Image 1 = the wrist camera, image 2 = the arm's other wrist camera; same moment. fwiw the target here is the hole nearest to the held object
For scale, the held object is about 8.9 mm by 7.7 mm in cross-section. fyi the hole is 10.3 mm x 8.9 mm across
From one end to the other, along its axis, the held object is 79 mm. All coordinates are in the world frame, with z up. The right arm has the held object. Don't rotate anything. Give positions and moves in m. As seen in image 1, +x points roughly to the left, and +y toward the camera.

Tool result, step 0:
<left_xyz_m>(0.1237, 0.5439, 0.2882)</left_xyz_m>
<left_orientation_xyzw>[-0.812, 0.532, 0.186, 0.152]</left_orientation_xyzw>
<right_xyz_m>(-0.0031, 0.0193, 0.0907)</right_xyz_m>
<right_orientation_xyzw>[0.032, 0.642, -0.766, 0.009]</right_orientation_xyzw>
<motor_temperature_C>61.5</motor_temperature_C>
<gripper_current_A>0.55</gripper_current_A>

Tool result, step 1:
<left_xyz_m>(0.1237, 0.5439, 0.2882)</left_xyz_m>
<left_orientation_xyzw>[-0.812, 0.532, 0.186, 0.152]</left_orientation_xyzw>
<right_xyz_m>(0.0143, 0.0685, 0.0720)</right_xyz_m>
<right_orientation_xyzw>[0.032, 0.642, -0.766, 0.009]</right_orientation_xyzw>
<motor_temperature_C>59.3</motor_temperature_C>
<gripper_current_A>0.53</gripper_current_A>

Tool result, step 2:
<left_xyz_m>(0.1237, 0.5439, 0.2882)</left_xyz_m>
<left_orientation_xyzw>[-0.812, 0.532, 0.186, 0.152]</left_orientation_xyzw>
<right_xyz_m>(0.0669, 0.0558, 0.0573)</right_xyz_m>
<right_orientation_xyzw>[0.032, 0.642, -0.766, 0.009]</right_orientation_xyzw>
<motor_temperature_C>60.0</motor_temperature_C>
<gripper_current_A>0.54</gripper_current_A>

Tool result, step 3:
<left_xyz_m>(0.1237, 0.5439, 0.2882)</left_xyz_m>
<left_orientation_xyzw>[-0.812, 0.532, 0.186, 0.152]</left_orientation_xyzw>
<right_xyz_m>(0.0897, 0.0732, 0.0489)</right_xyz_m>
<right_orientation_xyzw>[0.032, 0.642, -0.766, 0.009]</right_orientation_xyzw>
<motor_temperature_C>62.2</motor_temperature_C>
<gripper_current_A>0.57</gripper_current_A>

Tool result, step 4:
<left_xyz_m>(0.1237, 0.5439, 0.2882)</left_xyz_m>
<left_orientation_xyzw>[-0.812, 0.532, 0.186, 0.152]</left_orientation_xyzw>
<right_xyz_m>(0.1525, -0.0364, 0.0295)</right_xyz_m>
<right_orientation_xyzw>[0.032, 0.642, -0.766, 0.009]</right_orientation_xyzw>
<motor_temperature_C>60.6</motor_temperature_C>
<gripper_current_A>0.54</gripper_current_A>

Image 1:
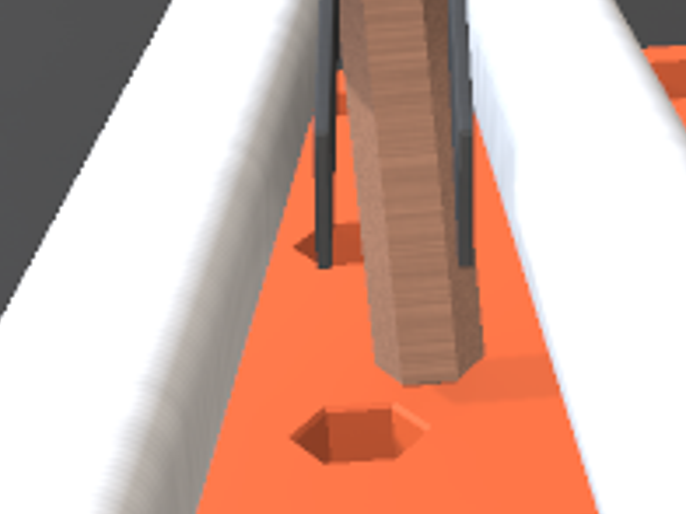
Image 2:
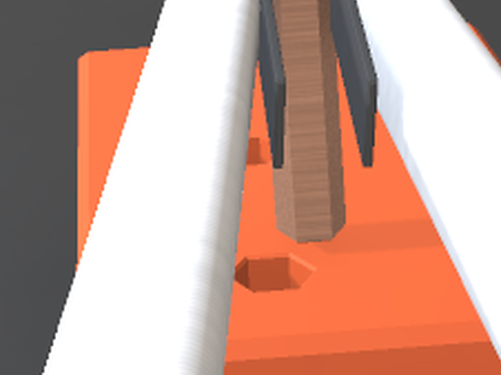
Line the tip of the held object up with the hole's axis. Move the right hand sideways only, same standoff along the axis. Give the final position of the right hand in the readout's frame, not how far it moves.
(0.1584, -0.0291, 0.0295)
